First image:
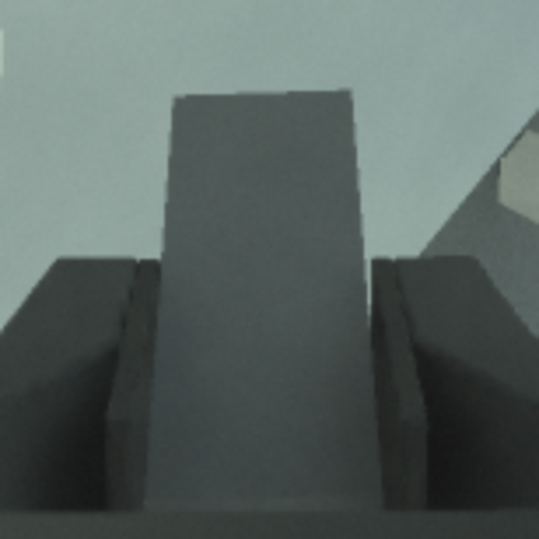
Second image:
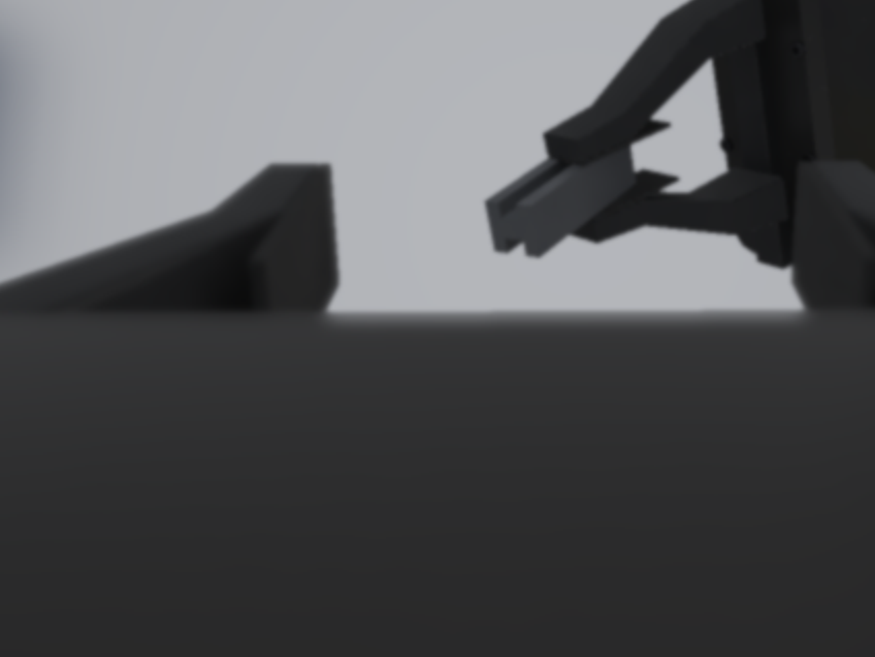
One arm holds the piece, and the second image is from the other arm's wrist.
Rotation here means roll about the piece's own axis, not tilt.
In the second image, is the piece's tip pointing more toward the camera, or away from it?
Toward
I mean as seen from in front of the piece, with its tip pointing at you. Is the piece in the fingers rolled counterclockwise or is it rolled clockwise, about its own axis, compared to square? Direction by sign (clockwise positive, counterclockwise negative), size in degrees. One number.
2.1
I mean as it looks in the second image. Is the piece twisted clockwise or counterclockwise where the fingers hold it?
Clockwise
